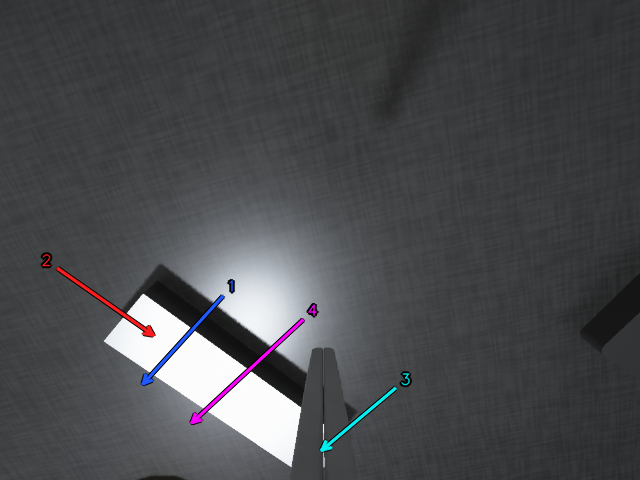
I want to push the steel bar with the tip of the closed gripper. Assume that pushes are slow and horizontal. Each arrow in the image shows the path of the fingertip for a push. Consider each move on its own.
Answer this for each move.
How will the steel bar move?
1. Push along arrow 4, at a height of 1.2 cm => It slides, and turns counterclockwise by about 40° (seen from above).
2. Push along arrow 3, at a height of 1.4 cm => It slides, and turns clockwise by about 15° (seen from above).
